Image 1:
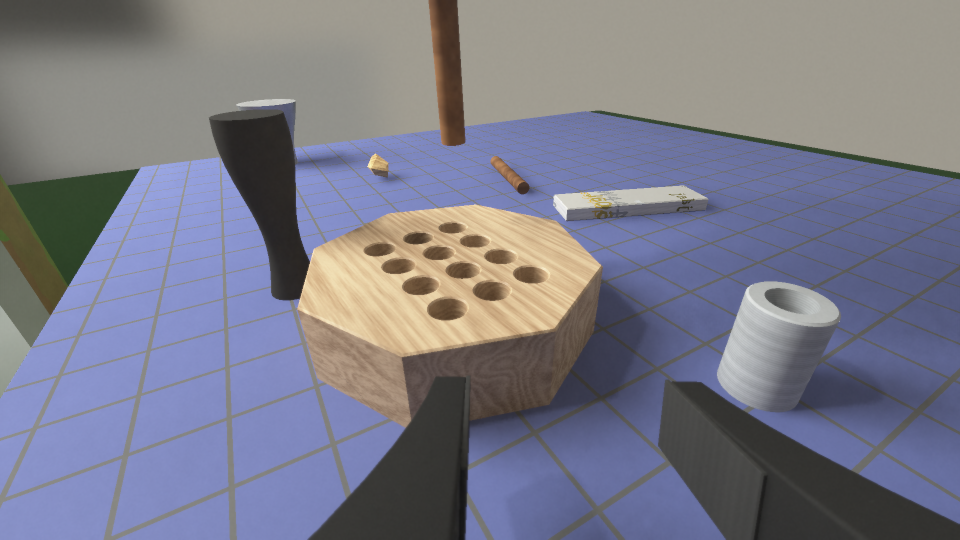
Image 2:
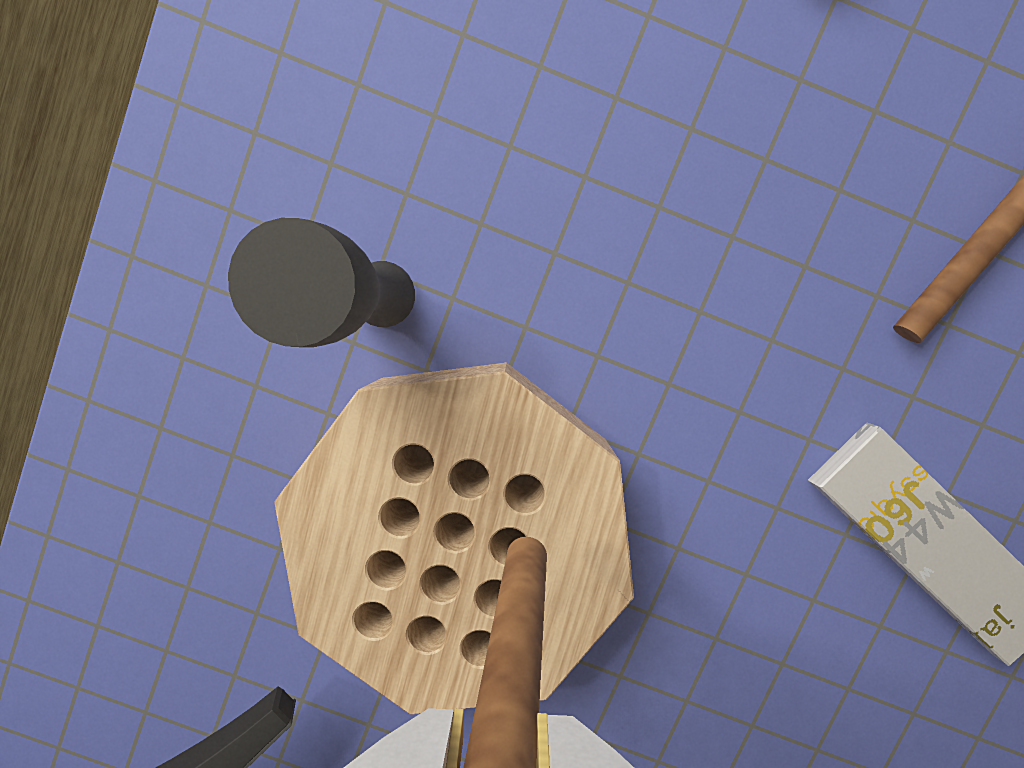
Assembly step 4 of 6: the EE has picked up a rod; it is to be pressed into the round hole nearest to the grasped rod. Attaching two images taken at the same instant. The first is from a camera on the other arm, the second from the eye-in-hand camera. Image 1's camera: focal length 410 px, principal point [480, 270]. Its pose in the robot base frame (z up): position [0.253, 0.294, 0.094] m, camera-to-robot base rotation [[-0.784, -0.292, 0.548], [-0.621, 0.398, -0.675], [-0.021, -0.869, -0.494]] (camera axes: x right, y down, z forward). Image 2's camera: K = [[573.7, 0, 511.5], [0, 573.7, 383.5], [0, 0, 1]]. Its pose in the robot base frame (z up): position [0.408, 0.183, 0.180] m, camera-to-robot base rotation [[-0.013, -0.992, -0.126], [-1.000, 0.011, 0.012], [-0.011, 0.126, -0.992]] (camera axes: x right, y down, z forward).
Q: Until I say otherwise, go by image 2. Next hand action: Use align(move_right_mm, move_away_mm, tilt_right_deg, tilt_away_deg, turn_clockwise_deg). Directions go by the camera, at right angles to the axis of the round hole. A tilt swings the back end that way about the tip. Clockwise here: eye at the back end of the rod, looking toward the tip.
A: align(0.0, -2.6, 4, -2, 0)
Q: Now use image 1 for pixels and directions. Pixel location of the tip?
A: [453, 142]
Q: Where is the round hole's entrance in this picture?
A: [453, 227]
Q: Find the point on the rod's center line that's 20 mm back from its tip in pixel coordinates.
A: [449, 82]
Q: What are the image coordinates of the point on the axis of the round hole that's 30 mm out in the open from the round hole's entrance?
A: [448, 152]
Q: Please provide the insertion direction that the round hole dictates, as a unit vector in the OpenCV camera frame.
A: [0.02, 0.87, 0.49]
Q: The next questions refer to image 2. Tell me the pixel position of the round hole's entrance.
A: [524, 494]
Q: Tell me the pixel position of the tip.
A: [526, 555]
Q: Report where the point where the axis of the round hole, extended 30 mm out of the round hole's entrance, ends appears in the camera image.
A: [526, 537]
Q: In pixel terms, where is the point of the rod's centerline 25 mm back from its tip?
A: [518, 621]
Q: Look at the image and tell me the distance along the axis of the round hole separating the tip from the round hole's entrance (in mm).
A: 34
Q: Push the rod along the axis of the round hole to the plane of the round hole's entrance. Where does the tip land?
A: [525, 503]
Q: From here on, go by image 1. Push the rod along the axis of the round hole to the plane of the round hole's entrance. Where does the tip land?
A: [457, 228]
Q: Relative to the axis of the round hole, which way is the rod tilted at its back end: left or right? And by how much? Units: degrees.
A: 1° left
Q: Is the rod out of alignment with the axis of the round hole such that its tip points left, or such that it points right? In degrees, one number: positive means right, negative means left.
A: +1
